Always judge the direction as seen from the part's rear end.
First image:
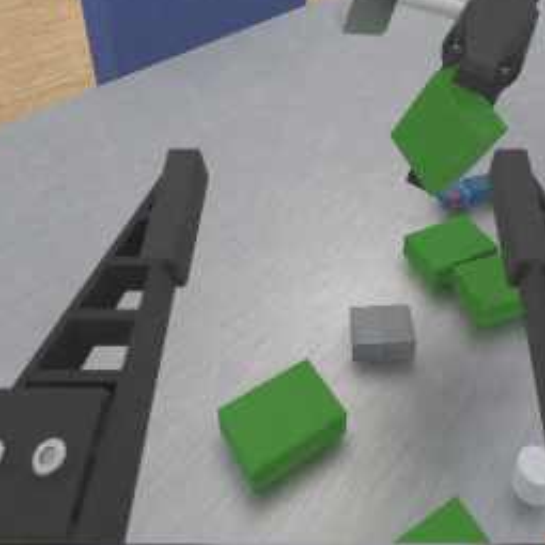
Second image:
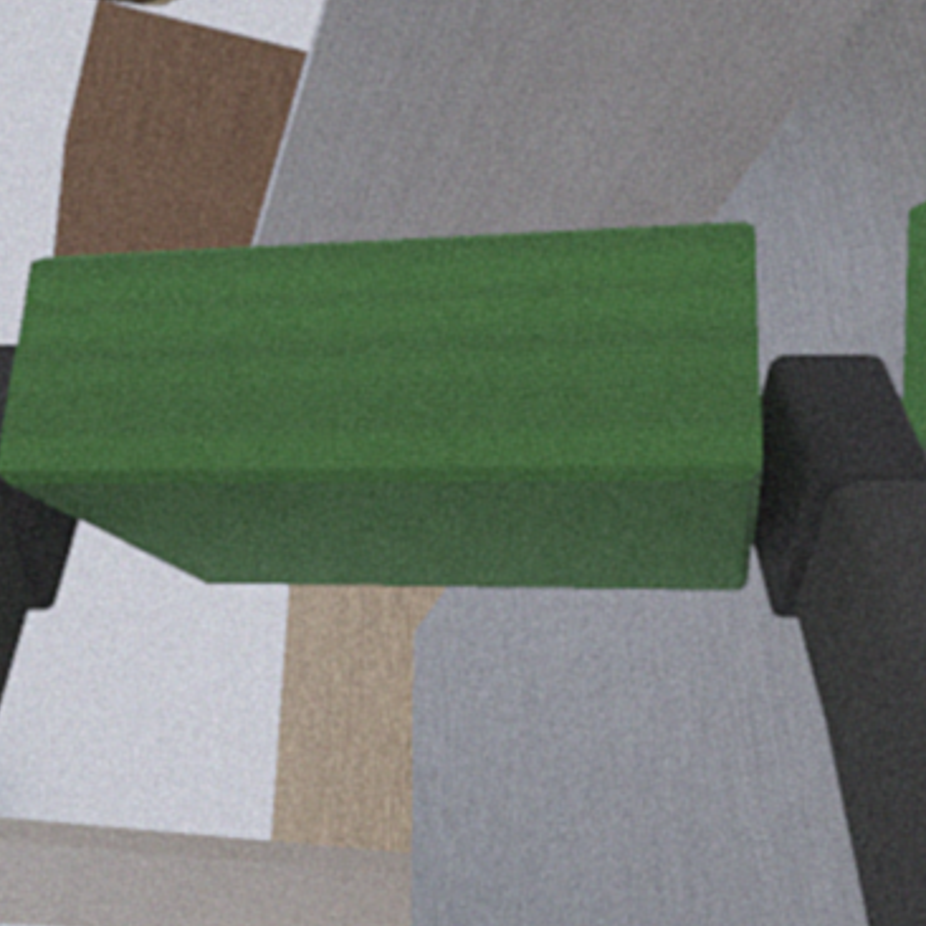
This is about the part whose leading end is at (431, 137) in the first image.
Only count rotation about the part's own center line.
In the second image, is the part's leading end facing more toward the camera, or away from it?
away
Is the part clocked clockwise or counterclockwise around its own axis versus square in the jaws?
counterclockwise
